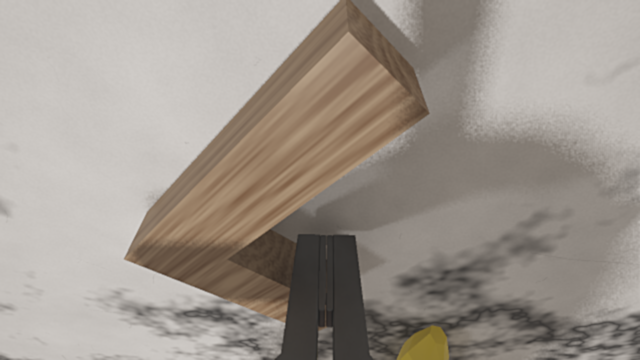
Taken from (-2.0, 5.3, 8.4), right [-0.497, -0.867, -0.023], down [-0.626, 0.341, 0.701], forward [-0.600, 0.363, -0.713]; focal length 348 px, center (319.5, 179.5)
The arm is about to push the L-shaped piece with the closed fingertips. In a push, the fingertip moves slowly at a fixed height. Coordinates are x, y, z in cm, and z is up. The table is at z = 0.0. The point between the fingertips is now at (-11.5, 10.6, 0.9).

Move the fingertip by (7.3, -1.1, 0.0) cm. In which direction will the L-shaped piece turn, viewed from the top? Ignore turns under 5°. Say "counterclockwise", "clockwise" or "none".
counterclockwise

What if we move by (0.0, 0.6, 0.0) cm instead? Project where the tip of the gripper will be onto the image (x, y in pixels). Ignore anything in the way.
(312, 249)

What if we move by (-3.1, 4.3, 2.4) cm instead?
(273, 357)

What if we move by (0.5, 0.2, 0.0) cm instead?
(314, 238)

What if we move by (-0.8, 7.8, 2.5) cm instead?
(170, 357)
